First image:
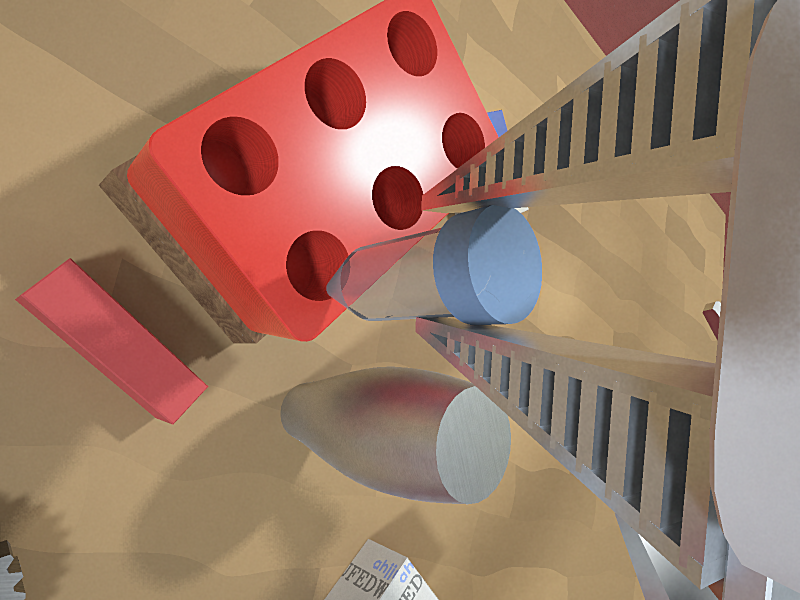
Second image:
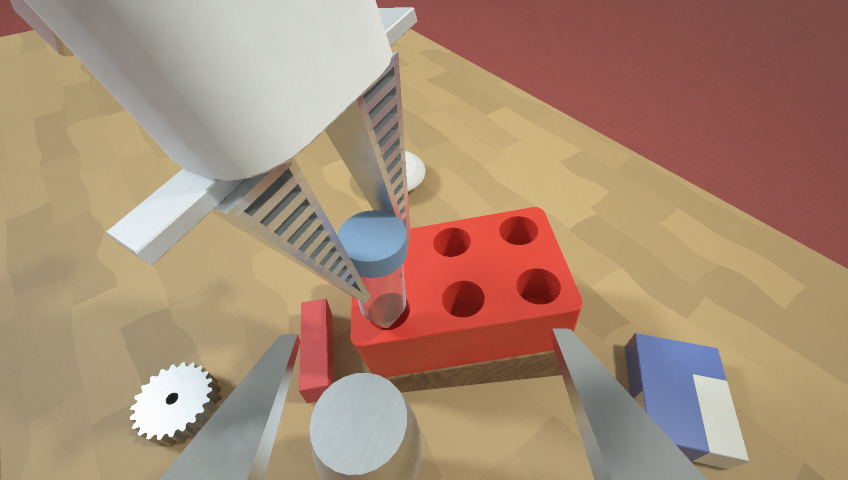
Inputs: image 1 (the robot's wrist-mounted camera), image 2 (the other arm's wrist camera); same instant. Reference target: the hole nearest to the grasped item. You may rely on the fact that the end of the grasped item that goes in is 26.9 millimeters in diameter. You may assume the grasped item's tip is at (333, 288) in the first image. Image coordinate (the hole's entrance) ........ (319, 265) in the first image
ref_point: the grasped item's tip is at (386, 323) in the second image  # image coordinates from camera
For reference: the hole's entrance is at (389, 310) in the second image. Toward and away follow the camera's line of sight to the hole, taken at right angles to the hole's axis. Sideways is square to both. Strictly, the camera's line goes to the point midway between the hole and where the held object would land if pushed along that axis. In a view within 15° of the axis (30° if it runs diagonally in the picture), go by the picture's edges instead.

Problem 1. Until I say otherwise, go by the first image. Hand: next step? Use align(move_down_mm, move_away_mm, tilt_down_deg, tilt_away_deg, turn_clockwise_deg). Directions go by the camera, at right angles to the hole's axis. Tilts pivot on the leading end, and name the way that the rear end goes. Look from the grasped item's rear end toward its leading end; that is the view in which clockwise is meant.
align(-9.2, -4.5, 4, -6, 0)
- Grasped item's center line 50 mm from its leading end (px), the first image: (422, 276)
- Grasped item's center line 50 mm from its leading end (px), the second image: (378, 276)
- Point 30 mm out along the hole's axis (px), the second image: (378, 285)
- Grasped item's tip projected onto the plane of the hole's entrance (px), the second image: (387, 325)
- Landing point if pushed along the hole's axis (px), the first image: (330, 288)
